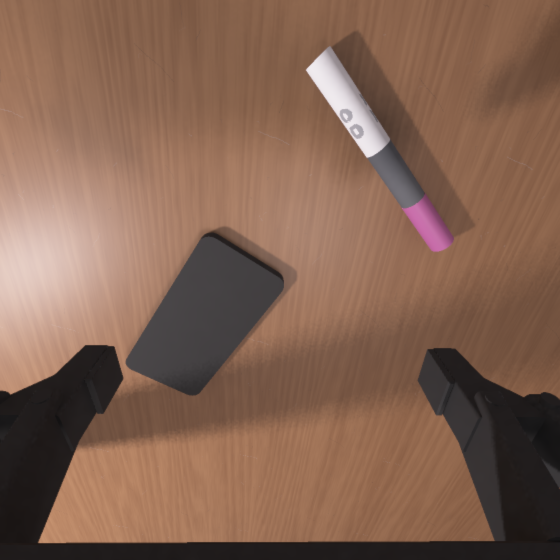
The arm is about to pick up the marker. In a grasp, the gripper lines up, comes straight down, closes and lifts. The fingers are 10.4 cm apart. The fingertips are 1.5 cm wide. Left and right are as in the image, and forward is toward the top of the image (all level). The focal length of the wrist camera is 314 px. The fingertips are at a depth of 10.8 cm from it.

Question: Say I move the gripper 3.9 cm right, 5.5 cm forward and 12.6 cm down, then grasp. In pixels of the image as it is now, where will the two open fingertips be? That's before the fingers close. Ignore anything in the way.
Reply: (251, 150) and (419, 153)

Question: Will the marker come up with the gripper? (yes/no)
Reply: yes
